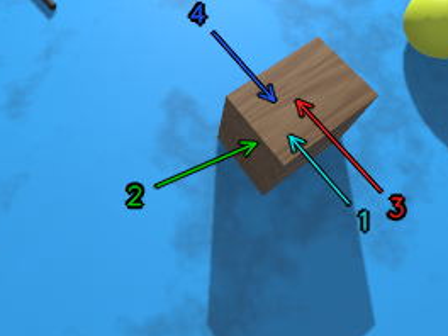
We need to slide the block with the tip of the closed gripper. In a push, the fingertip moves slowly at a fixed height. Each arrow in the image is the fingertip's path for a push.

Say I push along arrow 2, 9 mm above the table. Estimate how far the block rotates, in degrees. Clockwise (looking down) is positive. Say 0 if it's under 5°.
0
